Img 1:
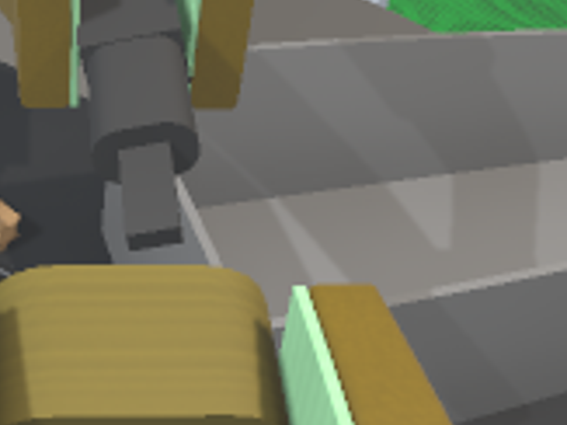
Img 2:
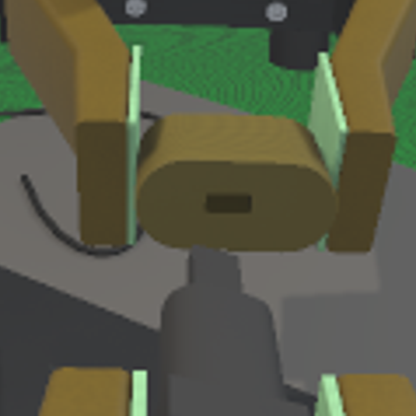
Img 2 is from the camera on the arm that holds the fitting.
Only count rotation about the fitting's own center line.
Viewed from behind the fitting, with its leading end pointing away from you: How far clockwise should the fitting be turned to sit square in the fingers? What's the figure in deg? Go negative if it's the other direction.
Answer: -14
